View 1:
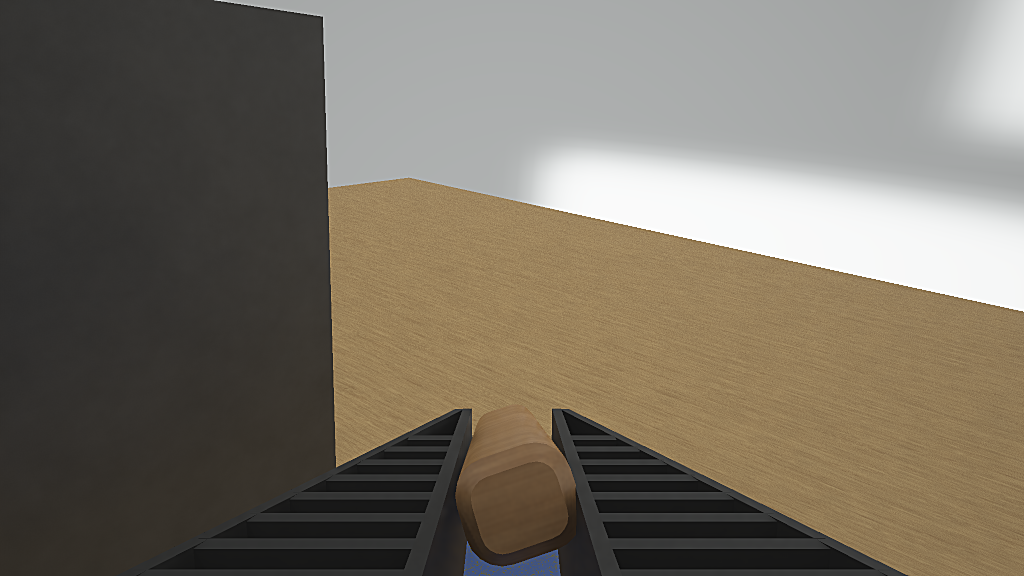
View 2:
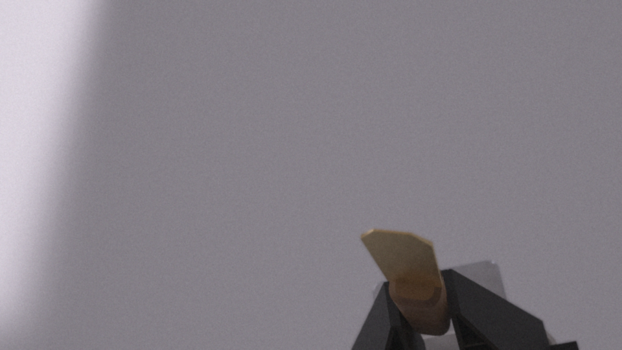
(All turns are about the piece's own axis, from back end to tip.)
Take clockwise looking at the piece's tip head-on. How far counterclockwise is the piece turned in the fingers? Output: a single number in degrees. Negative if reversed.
-18
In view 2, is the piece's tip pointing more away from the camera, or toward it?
toward
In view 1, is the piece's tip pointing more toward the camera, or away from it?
away
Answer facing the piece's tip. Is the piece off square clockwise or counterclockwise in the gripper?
clockwise
